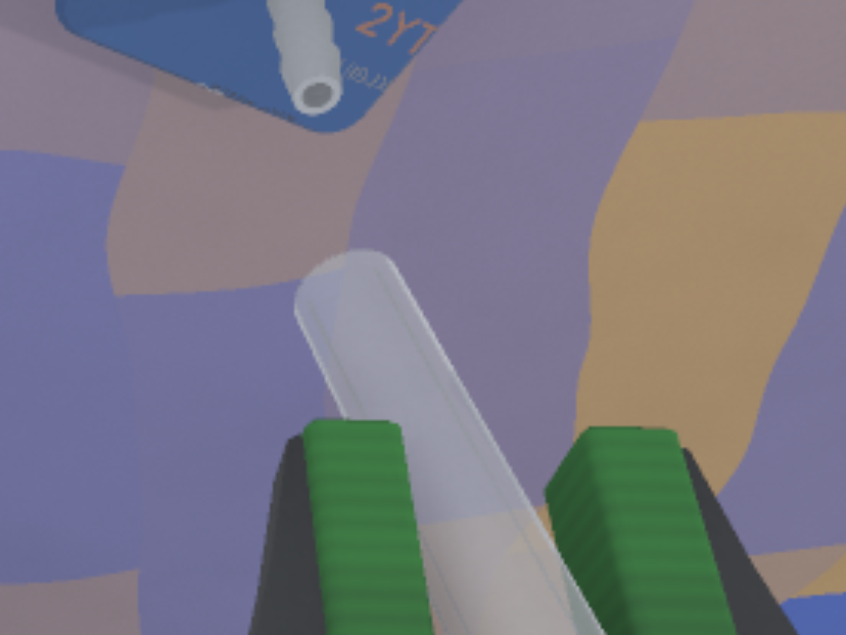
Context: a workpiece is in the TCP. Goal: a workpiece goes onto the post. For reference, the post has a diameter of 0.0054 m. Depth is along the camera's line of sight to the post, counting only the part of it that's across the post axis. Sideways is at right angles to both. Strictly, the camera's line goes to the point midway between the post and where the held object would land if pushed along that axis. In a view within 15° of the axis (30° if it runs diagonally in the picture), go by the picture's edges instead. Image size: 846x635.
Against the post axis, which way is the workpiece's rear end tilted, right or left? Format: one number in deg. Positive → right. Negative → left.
11

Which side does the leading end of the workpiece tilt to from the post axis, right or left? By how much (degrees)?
Left, 11°

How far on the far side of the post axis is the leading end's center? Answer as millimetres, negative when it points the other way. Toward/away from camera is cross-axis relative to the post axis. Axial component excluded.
-1.4

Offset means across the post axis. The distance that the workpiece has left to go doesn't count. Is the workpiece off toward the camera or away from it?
toward

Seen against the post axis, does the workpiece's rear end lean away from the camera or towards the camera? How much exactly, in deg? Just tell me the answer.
Towards, 3°

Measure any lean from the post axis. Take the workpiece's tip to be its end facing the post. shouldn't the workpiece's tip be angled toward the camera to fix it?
yes

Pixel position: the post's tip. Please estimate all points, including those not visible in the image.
(317, 95)

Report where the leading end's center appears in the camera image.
(344, 290)

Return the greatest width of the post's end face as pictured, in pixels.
50 px

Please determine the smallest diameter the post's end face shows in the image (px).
37 px

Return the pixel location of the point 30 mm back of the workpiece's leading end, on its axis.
(503, 596)

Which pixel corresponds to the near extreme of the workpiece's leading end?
(335, 252)

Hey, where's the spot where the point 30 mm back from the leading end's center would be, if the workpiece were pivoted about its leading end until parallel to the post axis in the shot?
(416, 632)

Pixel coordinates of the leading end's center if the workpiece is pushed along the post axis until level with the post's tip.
(301, 86)

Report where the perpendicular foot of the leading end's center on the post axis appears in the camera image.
(361, 298)

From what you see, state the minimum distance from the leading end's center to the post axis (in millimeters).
1.8 mm
